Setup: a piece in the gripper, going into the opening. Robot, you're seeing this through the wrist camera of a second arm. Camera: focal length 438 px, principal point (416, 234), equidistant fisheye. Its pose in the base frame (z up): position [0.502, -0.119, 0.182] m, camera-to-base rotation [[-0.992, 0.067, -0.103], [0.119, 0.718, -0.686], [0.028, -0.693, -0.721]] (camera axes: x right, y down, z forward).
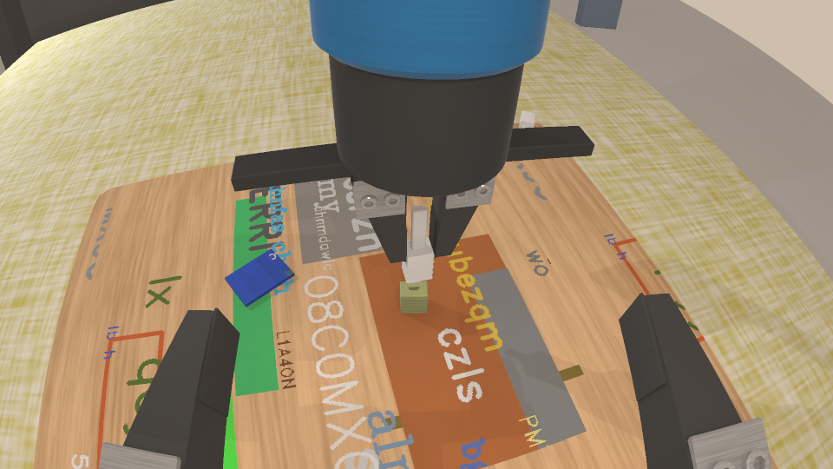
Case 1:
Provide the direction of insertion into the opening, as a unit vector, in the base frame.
[0.00, 0.00, -1.00]
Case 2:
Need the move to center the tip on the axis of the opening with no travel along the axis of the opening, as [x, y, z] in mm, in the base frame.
[0.5, -3.9, 0.0]
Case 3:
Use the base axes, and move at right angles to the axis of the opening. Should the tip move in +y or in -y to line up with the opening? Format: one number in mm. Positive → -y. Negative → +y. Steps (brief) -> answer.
Move right ≈ -1.1 mm, along [-0.99, 0.15, 0.00]
Move away from the camera ≈ 3.8 mm, along [-0.15, -0.99, 0.00]
y: -1.1 × 0.15 + 3.8 × -0.99 = -3.9 mm
So: 3.9
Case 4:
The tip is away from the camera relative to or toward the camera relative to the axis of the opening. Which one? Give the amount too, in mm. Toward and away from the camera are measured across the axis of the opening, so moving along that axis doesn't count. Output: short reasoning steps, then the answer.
Tip at (416, 281), opening at (413, 288)
Gap along the axis ≈ 10.5 mm
Pushed straight in, it lands at (415, 294)
Its miss has a component of 6.4 px toward the camera
Scale that way ≈ 1.69 px/mm
Offset = 6.4 / 1.69 = 3.8 mm
So: toward, 3.8 mm
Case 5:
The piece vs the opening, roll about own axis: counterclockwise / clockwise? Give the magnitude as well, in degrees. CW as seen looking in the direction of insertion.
Unclear from this view: probably between 12° clockwise and 17° counterclockwise. A closer look or another angle would help.
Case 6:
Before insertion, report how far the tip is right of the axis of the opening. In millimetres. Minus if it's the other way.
1.1
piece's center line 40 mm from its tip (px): (419, 217)
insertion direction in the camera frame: [-0.03, 0.69, 0.72]
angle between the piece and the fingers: 0°
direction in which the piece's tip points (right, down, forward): [-0.03, 0.69, 0.72]
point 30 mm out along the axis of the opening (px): (415, 245)
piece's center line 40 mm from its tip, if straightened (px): (419, 217)
